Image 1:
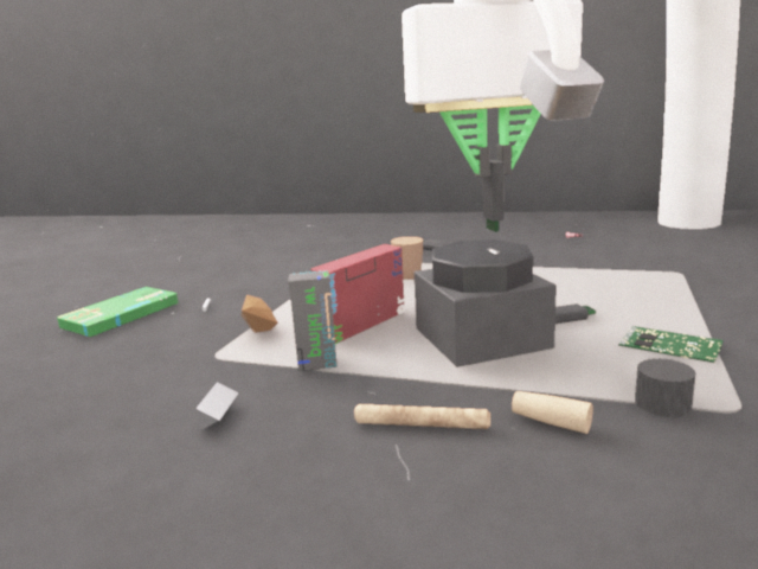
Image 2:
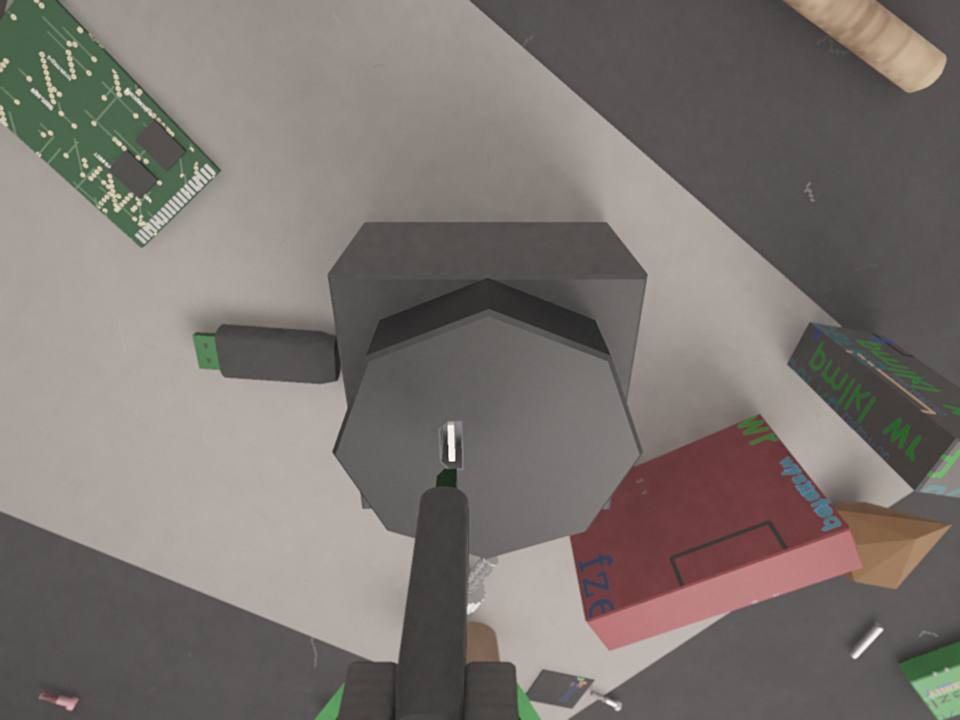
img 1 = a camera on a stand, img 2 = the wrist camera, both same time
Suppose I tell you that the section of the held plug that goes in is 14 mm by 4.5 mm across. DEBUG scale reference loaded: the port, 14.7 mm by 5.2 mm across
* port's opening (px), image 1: (493, 250)
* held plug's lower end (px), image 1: (493, 230)
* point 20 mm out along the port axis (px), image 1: (493, 224)
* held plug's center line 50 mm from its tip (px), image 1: (493, 162)
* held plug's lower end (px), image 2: (447, 491)
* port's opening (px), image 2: (451, 445)
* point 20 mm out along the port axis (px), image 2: (446, 504)
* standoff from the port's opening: 16 mm
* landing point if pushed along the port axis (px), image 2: (451, 446)
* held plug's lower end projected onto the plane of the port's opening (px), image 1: (493, 250)
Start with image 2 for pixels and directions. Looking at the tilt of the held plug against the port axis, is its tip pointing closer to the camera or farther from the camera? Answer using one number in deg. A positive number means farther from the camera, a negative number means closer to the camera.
0
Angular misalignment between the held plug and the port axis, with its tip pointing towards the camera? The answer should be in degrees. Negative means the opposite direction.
0
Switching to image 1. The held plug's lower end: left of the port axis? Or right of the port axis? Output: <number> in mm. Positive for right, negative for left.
0
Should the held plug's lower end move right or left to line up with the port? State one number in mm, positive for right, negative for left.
0
